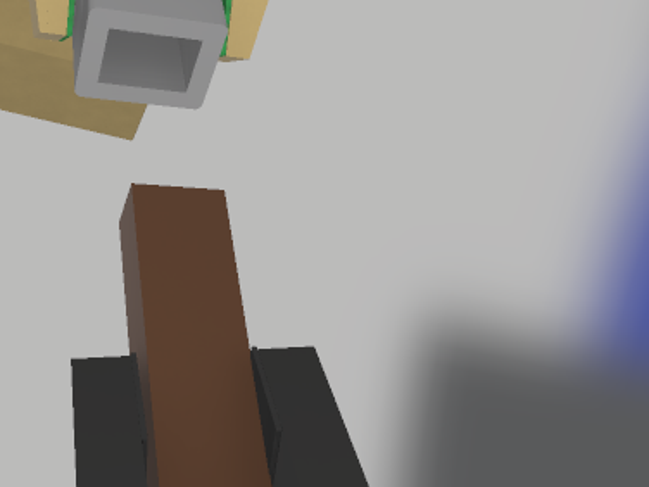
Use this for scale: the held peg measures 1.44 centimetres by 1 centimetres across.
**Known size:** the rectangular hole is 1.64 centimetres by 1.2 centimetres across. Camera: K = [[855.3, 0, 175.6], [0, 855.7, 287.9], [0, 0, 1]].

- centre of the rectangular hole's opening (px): (149, 62)
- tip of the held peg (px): (170, 206)
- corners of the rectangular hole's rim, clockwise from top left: (108, 28), (203, 40), (186, 92), (97, 82)
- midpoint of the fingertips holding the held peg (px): (191, 383)
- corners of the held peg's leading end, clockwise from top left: (131, 183), (224, 189), (206, 227), (118, 222)
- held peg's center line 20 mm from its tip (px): (184, 320)
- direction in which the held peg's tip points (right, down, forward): [-0.10, -0.86, 0.50]
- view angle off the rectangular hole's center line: 41°
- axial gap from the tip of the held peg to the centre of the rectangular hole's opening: 32.9 mm
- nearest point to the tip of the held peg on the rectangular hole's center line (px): (165, 205)
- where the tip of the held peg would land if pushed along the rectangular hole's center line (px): (153, 62)
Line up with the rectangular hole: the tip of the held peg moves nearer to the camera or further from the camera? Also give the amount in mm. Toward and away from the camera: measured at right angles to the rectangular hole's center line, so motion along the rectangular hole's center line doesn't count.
nearer, 0.3 mm
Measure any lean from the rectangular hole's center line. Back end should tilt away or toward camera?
toward
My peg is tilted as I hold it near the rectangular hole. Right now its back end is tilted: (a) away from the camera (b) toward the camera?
a
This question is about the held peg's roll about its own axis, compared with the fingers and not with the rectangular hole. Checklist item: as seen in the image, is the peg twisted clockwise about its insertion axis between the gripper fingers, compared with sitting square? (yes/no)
Yes
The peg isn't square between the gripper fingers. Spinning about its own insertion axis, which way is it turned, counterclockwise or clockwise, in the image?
clockwise
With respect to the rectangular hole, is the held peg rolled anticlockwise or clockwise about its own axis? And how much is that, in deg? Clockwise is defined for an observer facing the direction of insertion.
0°
